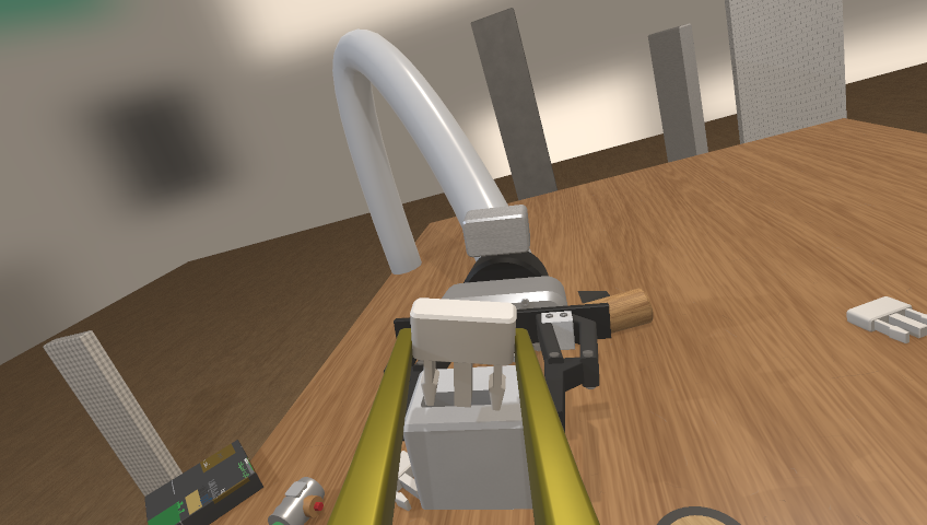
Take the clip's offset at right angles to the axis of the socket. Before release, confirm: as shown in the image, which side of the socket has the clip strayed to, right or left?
Right
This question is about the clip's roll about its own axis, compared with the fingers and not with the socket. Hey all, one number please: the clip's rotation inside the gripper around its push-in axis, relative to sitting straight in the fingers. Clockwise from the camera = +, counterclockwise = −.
5.5°
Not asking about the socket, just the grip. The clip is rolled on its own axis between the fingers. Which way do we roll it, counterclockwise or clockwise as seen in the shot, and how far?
Counterclockwise, 5.5°
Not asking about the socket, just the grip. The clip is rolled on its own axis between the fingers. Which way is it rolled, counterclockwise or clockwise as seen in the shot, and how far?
Clockwise, 5.5°
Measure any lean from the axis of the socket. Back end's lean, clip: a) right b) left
a
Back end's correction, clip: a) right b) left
b
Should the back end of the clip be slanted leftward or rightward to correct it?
It should be slanted leftward.
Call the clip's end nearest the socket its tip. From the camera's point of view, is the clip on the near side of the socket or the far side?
The near side.
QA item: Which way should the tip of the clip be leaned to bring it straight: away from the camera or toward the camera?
The tip should be leaned 8.2° toward the camera.
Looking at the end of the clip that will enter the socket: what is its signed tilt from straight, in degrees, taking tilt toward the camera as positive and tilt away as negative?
-8.2°
